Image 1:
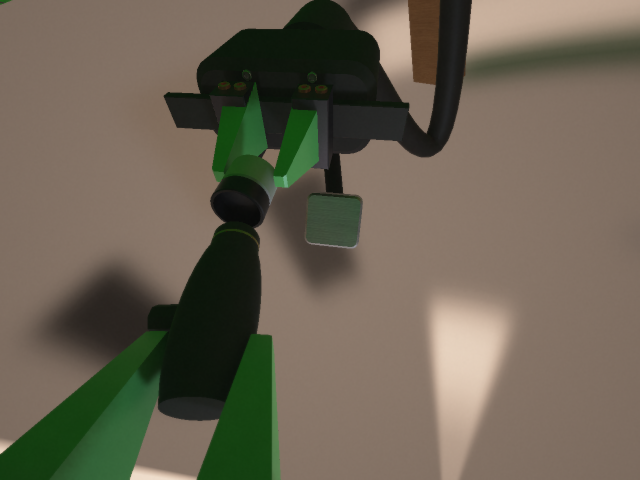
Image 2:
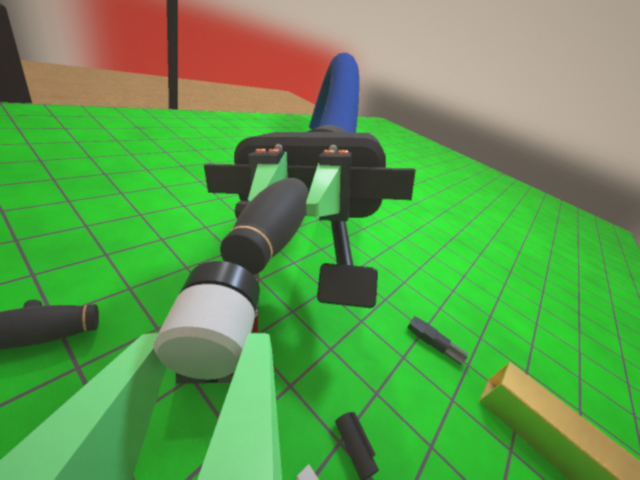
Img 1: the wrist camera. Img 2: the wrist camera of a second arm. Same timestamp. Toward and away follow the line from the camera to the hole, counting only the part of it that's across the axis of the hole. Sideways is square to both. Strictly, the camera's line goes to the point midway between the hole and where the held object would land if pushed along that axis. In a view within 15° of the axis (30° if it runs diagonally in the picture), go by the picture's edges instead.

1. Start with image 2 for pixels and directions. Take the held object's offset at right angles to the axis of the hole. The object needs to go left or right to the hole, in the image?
Left
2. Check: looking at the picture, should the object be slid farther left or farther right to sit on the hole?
Farther left
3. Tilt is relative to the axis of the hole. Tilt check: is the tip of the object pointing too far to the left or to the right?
left
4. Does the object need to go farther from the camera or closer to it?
Farther from the camera, by 4 mm.
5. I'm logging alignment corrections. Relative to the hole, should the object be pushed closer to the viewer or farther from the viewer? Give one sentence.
It should be pushed farther from the viewer.
